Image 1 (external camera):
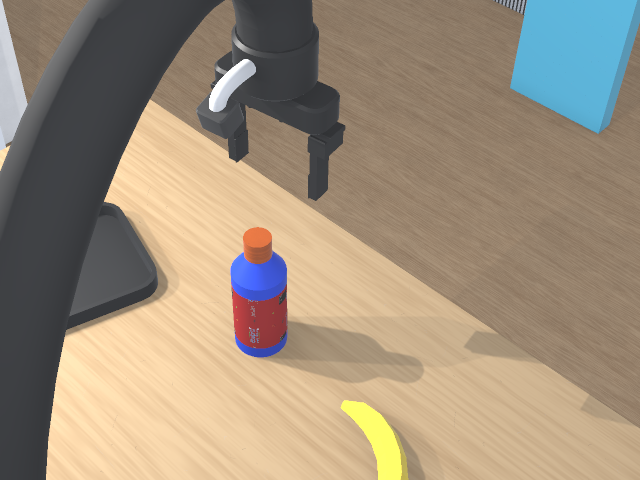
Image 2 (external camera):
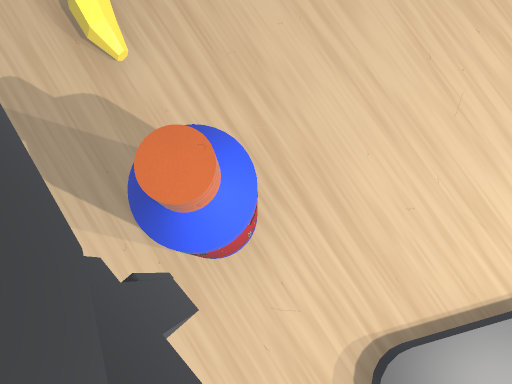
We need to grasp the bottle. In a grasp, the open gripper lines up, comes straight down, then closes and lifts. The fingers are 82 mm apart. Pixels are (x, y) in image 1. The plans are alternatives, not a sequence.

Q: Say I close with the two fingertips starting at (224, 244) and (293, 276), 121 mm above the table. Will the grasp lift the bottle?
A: Yes

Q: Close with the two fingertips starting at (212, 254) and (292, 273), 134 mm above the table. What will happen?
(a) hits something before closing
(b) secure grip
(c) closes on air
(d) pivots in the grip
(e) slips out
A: e

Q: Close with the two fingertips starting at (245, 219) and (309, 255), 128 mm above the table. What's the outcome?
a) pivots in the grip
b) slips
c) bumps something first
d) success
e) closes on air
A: e

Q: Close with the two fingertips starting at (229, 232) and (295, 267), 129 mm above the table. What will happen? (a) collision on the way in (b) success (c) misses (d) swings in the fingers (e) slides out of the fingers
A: b

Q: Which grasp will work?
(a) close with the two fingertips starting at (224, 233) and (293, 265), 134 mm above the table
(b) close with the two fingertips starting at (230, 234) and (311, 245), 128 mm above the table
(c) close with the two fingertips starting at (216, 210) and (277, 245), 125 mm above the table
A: (a)

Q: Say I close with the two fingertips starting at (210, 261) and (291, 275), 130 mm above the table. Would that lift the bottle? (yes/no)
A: no

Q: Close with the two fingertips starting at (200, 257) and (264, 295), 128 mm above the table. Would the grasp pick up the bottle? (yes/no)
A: no

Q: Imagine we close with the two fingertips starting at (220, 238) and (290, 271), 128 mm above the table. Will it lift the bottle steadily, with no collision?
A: Yes

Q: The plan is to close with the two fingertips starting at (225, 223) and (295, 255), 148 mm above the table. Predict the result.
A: It's held firmly, and lifts cleanly.

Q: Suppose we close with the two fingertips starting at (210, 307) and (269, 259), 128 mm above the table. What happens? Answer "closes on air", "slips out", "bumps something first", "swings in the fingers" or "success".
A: bumps something first

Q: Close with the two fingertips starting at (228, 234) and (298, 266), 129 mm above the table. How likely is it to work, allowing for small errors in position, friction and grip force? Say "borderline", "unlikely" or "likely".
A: likely
